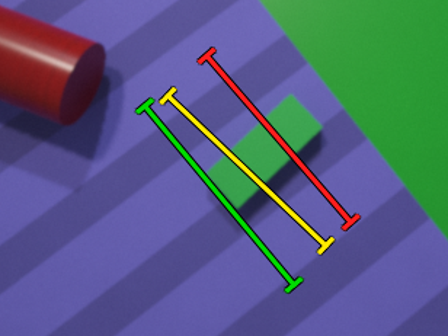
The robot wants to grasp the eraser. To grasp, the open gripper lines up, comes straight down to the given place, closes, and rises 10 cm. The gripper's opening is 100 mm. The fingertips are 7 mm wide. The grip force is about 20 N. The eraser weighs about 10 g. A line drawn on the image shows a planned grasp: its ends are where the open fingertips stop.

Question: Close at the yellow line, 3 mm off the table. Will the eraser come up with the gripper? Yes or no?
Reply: Yes
